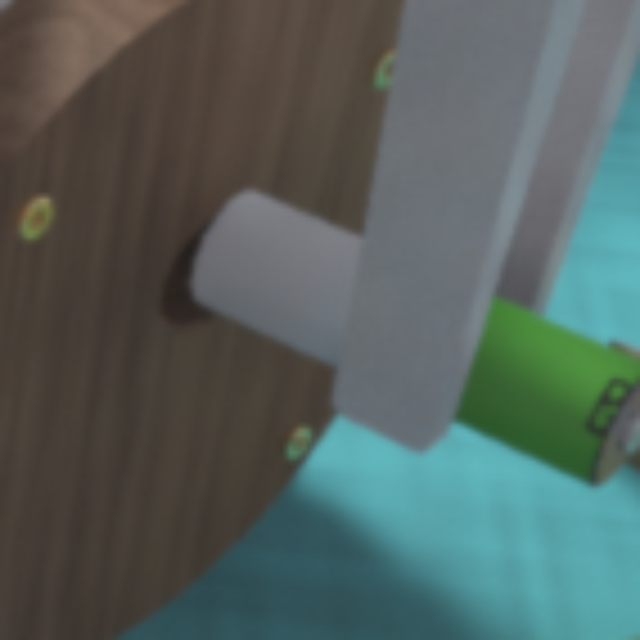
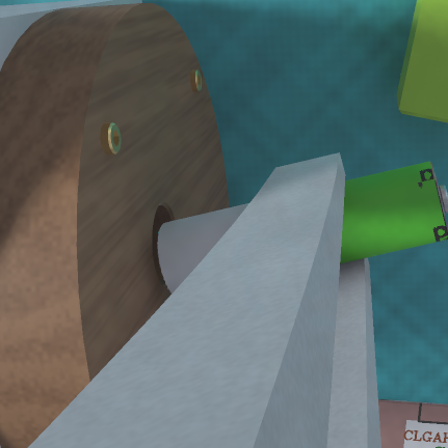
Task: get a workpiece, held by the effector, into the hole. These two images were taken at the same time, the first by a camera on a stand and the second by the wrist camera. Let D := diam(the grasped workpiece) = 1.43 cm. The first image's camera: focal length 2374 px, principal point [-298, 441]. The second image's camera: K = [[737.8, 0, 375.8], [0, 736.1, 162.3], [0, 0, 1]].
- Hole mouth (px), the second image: [166, 244]

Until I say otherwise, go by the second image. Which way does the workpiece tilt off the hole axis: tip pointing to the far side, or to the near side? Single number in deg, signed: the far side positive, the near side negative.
4

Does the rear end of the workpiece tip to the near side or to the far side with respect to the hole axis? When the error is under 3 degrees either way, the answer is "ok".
Near side
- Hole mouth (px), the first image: [207, 273]
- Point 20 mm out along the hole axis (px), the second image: [271, 237]
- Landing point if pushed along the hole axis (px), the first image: [208, 237]
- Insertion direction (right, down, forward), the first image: [-0.62, -0.50, 0.61]

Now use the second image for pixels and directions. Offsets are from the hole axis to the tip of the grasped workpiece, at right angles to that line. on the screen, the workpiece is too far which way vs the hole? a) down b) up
a

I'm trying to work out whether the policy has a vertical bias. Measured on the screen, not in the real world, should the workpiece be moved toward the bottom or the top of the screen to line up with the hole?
Top
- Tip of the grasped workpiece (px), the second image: [172, 261]
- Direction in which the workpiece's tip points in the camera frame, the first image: [-0.74, -0.43, 0.52]

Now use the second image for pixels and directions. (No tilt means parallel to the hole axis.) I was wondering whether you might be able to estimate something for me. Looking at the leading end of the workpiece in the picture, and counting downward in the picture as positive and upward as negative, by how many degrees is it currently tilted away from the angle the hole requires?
+9°
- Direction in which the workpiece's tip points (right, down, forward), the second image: [-0.97, 0.23, 0.06]
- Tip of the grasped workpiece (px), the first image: [224, 246]

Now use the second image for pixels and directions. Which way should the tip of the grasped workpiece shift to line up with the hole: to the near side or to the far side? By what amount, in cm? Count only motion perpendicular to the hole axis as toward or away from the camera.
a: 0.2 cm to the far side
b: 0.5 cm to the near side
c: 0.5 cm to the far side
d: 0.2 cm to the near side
c
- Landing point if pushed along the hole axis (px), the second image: [158, 262]
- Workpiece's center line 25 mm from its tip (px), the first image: [416, 333]

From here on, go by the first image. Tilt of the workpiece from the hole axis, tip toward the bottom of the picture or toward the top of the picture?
Down

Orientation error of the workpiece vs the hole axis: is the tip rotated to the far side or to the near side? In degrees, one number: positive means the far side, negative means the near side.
-8

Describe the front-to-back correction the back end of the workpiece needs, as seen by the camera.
Leaning toward the camera
